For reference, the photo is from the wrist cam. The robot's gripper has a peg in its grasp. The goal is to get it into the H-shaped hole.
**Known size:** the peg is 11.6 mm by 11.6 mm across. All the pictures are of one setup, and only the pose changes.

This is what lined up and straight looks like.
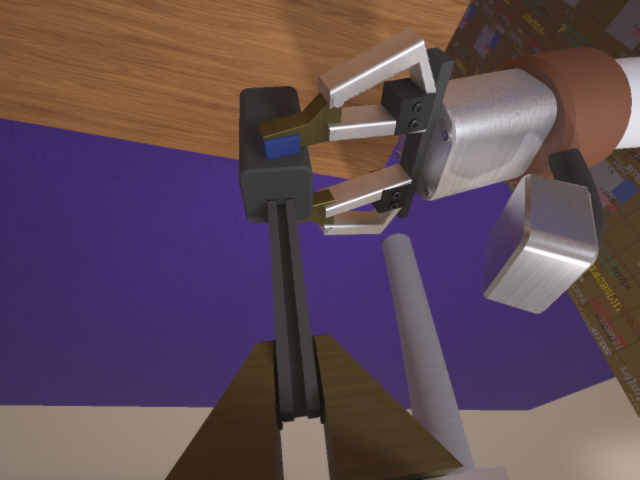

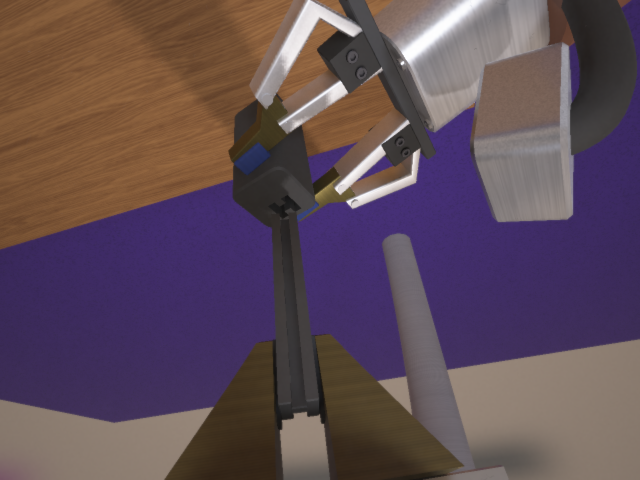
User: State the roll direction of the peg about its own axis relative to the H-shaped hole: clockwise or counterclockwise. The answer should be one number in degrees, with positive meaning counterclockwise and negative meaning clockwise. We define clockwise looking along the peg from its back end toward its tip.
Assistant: -33
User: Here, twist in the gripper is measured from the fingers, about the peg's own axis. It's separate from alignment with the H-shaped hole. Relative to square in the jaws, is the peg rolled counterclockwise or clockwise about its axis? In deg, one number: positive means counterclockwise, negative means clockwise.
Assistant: 1
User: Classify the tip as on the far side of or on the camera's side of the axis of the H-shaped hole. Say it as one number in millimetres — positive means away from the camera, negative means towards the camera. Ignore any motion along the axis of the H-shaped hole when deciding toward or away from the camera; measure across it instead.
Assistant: -1.2
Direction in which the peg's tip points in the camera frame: [-0.12, -0.67, 0.73]

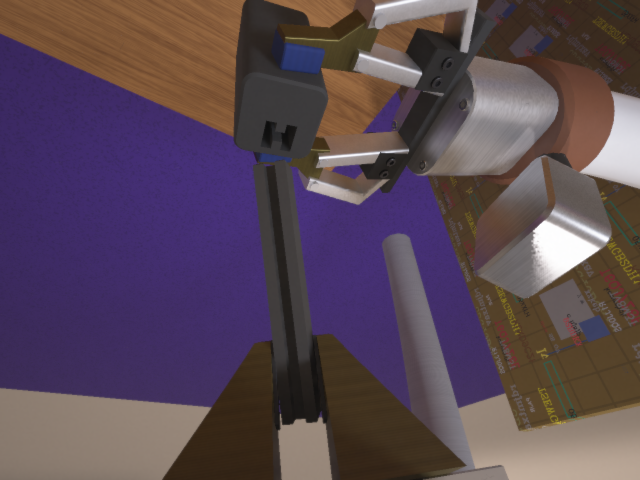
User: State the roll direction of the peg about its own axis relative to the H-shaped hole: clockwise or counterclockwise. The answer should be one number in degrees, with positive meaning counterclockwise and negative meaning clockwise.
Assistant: 29
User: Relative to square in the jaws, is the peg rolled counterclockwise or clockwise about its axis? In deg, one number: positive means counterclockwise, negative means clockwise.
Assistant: 12
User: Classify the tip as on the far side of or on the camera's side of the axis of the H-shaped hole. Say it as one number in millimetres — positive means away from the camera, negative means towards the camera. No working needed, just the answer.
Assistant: 1.9
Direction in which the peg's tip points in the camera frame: [-0.13, -0.98, 0.12]

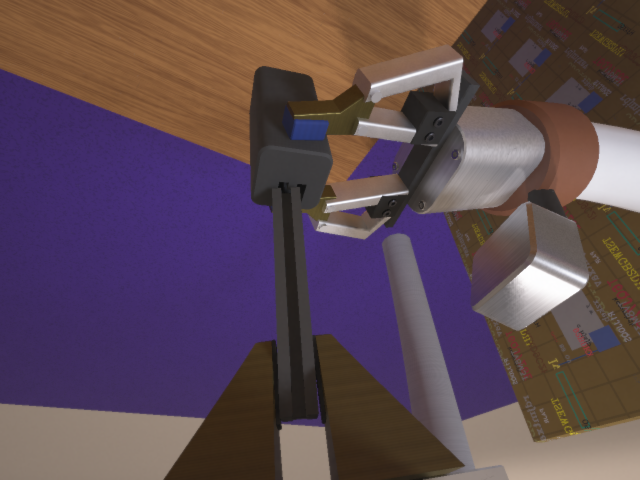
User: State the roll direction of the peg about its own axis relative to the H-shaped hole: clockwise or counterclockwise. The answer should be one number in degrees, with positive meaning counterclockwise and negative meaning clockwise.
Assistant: 14
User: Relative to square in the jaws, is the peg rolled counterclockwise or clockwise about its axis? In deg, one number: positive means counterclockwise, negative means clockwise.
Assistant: 0
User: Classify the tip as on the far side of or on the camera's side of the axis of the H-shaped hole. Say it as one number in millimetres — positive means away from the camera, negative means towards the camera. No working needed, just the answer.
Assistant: 0.0
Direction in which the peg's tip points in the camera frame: [-0.10, -0.85, 0.52]

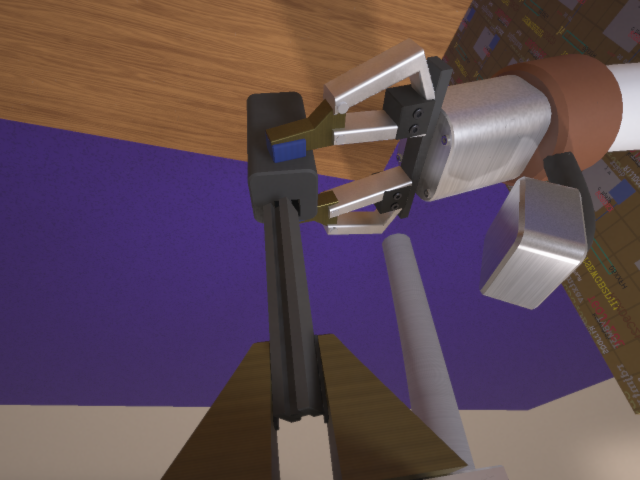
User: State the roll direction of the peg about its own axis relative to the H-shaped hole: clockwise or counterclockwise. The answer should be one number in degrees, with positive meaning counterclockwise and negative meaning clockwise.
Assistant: 24
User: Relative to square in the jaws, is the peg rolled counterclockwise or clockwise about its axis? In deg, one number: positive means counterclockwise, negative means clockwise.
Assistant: 24
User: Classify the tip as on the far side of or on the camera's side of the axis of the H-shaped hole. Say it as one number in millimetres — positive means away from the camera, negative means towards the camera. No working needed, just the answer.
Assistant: -5.8
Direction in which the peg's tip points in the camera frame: [-0.13, -0.77, 0.62]

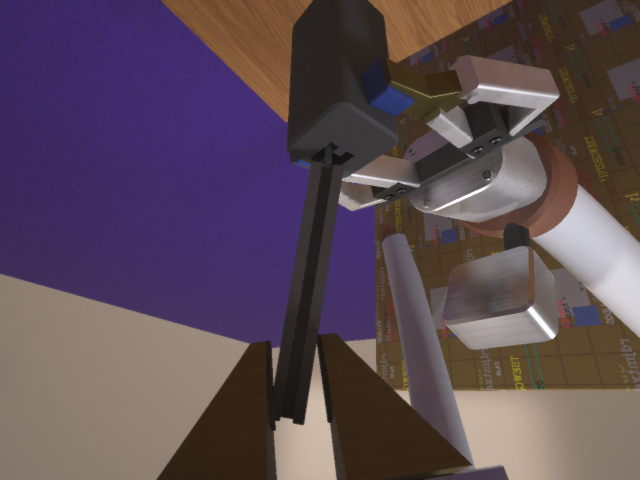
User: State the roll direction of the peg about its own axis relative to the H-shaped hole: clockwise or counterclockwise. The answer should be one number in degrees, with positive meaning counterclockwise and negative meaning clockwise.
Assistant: 37
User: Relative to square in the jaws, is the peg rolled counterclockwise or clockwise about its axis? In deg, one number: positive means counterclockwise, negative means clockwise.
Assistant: 4
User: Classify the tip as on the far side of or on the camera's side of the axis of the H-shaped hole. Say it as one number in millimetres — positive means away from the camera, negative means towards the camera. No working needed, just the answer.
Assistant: -0.4
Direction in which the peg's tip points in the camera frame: [0.16, -0.98, 0.14]

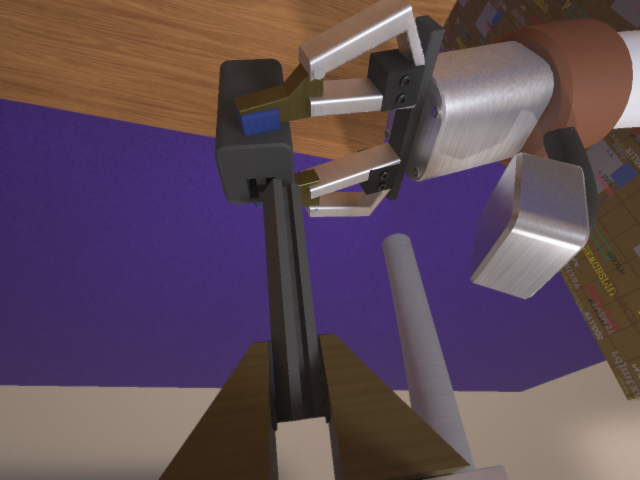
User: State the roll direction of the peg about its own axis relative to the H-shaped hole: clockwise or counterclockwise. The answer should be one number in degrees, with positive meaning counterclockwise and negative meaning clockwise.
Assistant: -27
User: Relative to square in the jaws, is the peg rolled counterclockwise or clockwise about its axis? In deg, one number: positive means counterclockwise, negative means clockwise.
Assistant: -27
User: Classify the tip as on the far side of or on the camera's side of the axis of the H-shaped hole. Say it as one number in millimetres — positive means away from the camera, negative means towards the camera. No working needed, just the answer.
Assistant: -4.0
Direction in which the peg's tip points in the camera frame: [-0.12, -0.89, 0.43]

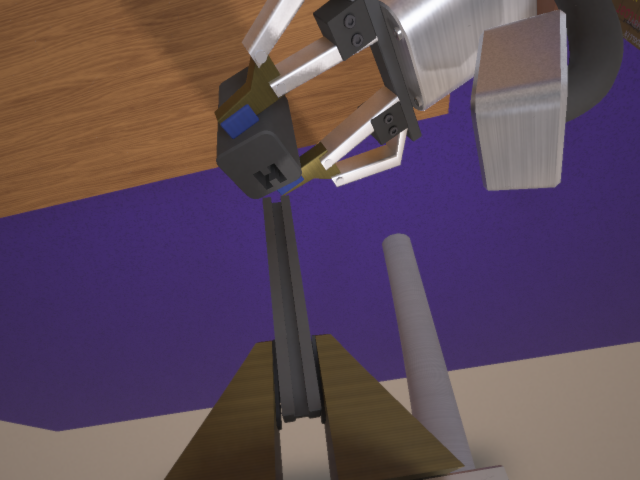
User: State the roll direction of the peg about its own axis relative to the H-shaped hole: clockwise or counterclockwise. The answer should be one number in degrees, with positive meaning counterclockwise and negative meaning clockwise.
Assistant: -28
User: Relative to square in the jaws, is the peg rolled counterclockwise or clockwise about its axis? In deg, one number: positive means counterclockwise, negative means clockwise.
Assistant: 0
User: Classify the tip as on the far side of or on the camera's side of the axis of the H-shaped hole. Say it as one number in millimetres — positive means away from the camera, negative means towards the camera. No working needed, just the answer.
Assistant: 0.1
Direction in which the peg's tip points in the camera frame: [-0.16, -0.79, 0.59]
